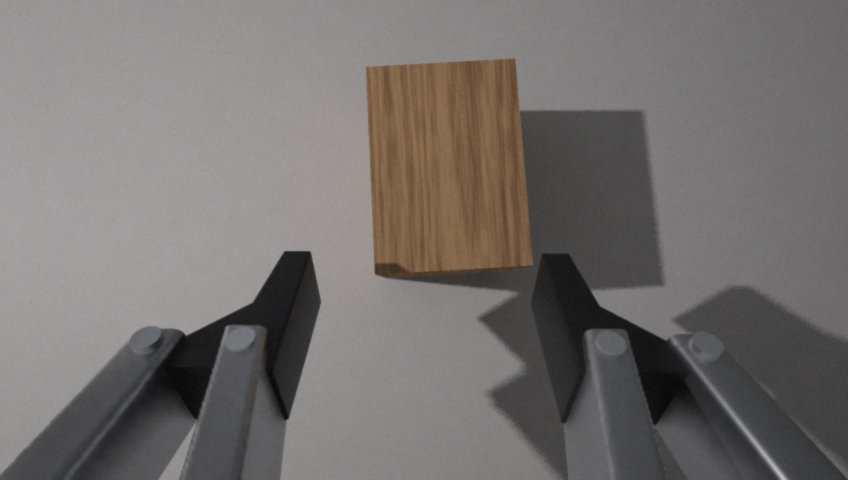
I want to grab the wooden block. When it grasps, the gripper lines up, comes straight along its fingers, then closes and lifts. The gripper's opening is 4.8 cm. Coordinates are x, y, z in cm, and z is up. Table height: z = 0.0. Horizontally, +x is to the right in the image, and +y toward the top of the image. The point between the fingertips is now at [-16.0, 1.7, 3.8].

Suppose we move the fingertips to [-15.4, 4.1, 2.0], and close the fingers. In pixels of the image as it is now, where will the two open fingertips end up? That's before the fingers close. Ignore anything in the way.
[357, 191] and [537, 192]

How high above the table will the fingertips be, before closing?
2.0 cm

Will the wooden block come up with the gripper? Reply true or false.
true

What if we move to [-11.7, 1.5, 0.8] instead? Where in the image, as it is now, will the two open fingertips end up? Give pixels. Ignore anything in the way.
[491, 288] and [659, 290]

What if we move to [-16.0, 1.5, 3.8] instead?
[316, 290] and [536, 293]

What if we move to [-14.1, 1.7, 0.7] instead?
[408, 282] and [574, 284]
